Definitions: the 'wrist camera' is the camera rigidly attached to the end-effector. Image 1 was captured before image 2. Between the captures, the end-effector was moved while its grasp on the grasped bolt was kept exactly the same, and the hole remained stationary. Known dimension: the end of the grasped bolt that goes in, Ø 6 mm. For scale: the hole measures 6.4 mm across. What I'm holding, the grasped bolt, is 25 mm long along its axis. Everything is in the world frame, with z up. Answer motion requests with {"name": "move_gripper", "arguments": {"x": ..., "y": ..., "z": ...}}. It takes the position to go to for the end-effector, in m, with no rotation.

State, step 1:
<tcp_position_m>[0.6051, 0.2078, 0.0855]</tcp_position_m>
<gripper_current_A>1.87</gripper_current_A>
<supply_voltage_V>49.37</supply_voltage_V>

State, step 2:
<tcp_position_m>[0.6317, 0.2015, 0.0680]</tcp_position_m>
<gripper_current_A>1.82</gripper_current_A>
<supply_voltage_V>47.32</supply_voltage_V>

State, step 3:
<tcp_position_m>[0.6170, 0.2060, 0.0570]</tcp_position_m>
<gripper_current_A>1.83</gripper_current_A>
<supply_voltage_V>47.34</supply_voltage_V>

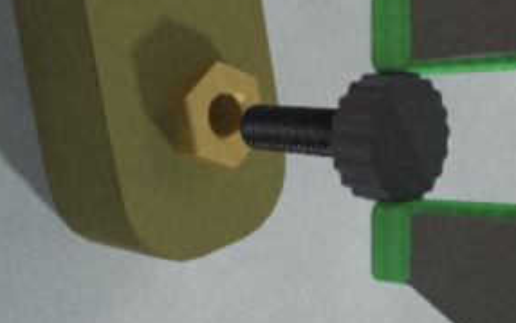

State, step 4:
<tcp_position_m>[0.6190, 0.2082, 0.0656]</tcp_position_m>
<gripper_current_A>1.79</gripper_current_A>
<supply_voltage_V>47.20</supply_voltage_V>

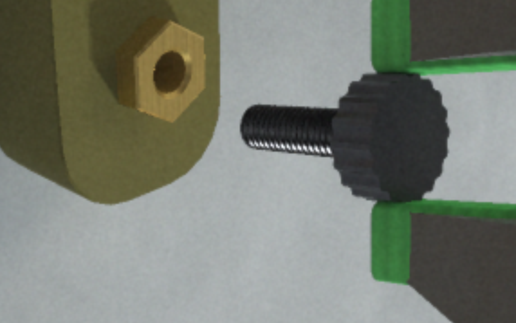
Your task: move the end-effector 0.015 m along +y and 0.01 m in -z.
{"name": "move_gripper", "arguments": {"x": 0.6190, "y": 0.2232, "z": 0.0556}}
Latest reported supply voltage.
47.20 V
